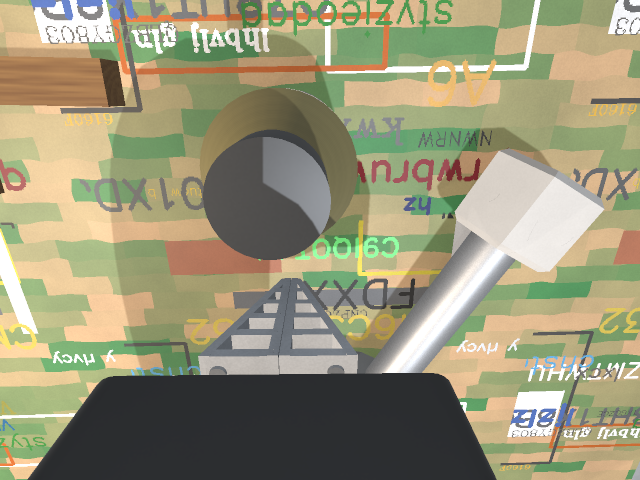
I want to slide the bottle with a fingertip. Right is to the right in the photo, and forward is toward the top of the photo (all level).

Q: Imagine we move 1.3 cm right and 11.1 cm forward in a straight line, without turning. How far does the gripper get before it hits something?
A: About 3.1 cm
